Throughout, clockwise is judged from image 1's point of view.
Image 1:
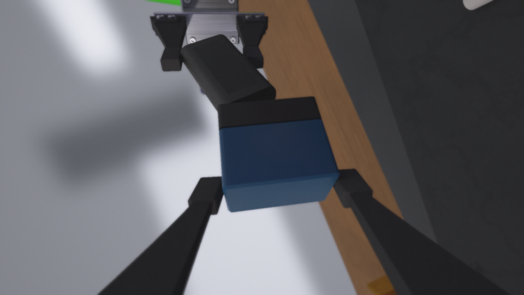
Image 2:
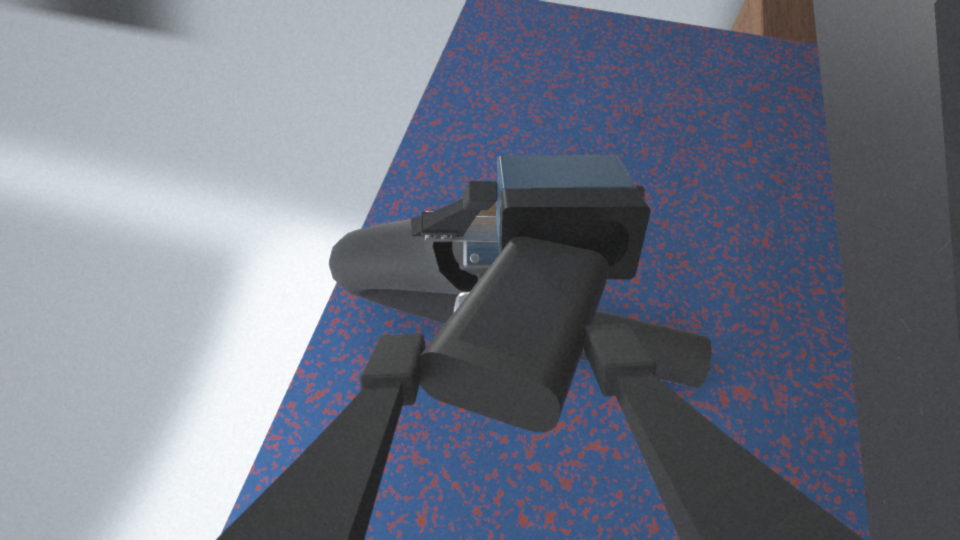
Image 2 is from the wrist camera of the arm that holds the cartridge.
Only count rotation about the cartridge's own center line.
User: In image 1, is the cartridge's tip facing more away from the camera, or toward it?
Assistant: toward
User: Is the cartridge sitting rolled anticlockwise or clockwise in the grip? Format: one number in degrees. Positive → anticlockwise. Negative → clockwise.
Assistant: 5
